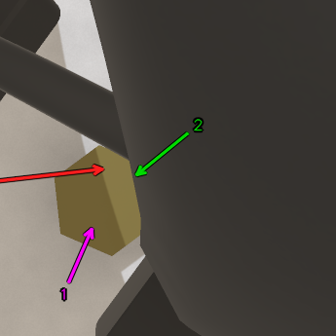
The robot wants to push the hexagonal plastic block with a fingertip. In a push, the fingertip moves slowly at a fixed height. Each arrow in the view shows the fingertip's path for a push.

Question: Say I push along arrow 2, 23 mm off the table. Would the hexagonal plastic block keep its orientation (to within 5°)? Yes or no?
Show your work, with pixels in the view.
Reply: The push goes from (187, 133) to (137, 174).
In the view, it goes mostly left.
The center of mass is at (105, 201).
The push's line passes through the center of mass.
Pushing left, through the center of mass, slides it with almost no turn.
Answer: Yes
